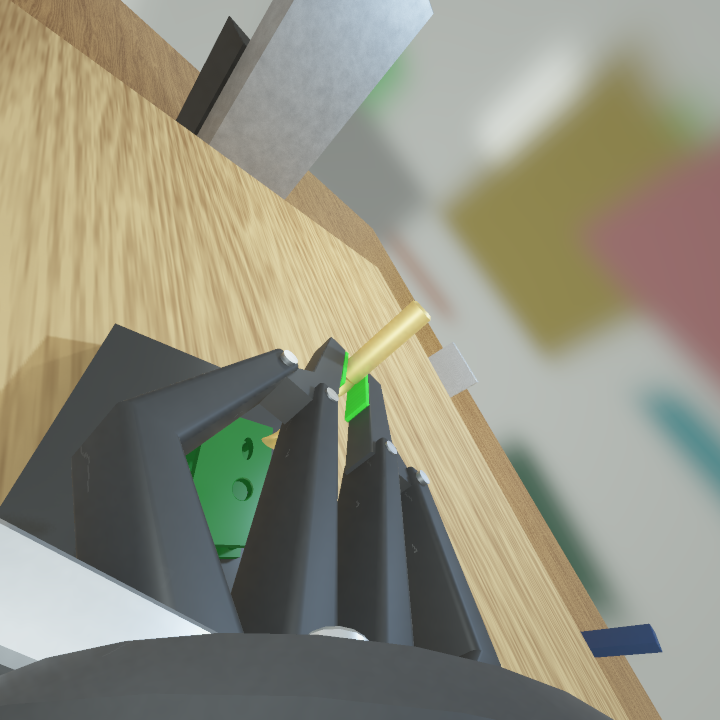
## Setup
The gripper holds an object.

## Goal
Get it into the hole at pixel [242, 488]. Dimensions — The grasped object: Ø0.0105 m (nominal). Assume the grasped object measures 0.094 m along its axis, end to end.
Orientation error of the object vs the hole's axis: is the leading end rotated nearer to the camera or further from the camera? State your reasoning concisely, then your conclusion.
Leading end at (270, 443)
50 mm back along its center line: (344, 378)
If it were straight, that would be at (344, 393)
The difference has a component of 11.0 px further from the camera
At about 1.26 px/mm, that's 11.0 / 1.26 = 8.7 mm
Its tail end leans asin(8.7 / 50) = 10° that way, so its leading end points nearer to the camera
Answer: nearer
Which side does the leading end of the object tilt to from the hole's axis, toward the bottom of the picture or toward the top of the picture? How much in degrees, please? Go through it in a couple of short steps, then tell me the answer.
Leading end at (270, 443)
50 mm back along its center line: (344, 378)
If it were straight, that would be at (344, 393)
The difference has a component of 14.0 px toward the top of the picture
At about 2.39 px/mm, that's 14.0 / 2.39 = 5.9 mm
Its tail end leans asin(5.9 / 50) = 7° that way, so its leading end points toward the bottom of the picture
Answer: down, 7°
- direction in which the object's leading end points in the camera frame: [-0.72, 0.64, 0.26]
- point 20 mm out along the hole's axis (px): (265, 475)
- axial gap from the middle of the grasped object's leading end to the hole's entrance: 34.8 mm
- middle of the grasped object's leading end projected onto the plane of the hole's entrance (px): (231, 470)
